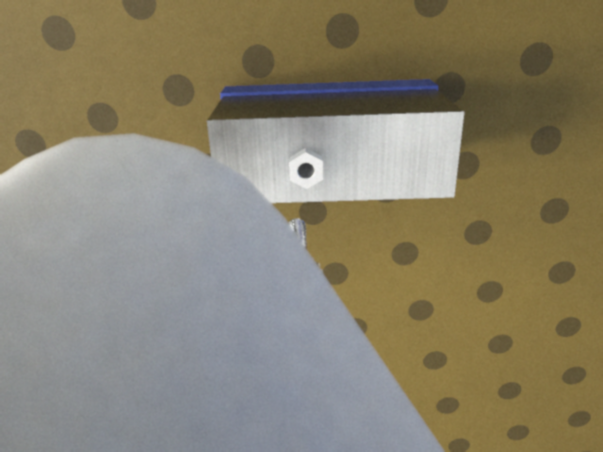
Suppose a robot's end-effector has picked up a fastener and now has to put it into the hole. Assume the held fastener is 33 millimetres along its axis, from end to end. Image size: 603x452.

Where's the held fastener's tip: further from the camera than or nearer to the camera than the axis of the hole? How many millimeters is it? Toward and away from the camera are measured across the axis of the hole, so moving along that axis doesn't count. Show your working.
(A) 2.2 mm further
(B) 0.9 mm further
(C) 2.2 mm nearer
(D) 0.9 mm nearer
Tip at [296, 226], hole at [306, 171]
Gap along the axis ≈ 44.5 mm
Pushed straight in, it lands at [297, 176]
Its miss has a component of 5.2 px further from the camera
Scale that way ≈ 2.4 px/mm
Offset = 5.2 / 2.4 = 2.2 mm
Answer: A
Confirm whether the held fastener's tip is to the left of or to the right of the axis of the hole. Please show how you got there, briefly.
Tip at [296, 226], hole at [306, 171]
Gap along the axis ≈ 44.5 mm
Pushed straight in, it lands at [297, 176]
Its miss has a component of 9.0 px to the left
Scale that way ≈ 2.55 px/mm
Offset = 9.0 / 2.55 = 3.5 mm
Answer: Left
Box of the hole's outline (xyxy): [297, 163, 314, 178]
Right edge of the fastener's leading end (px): [305, 226]
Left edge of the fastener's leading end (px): [287, 226]
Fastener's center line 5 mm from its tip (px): [296, 234]
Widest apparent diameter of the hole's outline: 17 px
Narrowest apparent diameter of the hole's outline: 16 px
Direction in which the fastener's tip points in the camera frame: [0.00, -0.46, 0.89]
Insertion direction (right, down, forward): [0.00, -0.45, 0.89]
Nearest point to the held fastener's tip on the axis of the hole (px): [307, 220]
